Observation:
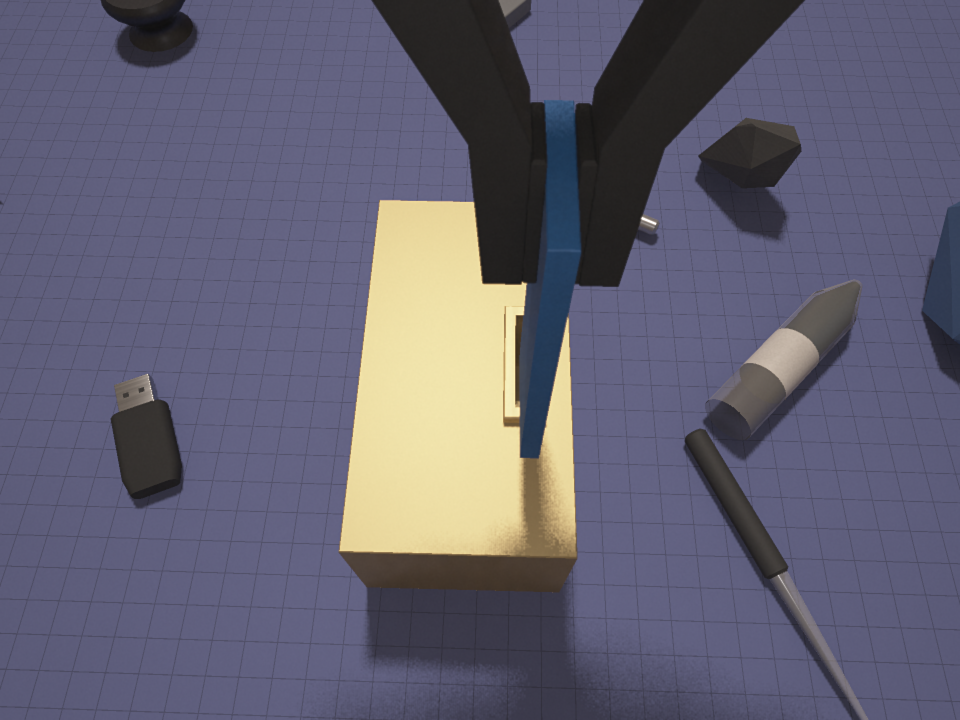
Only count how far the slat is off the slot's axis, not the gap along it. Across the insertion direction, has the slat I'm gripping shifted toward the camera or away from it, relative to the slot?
It has shifted toward the camera.
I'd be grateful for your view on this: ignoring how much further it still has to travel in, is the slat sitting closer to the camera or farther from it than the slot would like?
closer
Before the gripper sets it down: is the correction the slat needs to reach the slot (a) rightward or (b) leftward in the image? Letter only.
b
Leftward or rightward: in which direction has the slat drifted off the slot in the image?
Rightward
